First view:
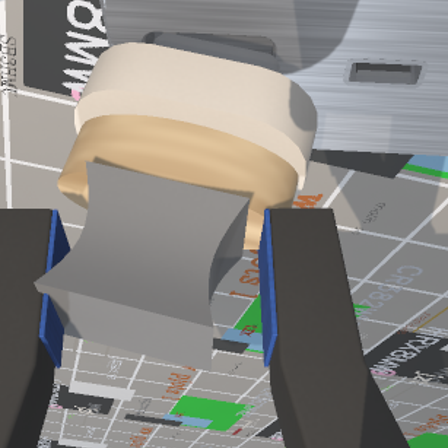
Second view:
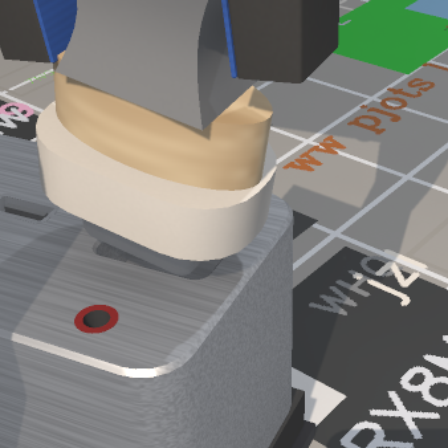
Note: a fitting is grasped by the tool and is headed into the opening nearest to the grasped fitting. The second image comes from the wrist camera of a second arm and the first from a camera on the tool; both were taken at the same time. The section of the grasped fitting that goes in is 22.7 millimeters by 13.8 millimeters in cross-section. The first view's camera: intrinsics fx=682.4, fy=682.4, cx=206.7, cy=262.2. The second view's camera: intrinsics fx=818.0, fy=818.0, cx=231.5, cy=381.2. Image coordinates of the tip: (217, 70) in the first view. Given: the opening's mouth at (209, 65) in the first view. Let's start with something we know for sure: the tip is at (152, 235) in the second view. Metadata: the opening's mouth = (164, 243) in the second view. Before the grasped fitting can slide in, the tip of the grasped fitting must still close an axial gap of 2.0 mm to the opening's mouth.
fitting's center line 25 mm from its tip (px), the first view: (179, 180)
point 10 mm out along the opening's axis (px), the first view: (204, 107)
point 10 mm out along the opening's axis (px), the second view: (158, 196)
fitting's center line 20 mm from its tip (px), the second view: (156, 139)
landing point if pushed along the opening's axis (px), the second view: (153, 244)
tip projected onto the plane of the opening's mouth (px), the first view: (218, 61)
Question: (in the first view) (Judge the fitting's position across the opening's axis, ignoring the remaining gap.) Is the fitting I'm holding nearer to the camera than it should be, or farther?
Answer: It's nearer than it should be.
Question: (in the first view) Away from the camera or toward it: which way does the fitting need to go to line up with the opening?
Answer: away
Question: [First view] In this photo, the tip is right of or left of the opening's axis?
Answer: right
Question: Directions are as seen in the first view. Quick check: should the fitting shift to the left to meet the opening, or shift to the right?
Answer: It should shift to the left.
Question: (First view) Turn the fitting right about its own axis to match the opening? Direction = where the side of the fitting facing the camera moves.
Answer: no
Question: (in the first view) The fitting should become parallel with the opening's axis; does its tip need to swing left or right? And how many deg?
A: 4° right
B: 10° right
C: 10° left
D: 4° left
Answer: C
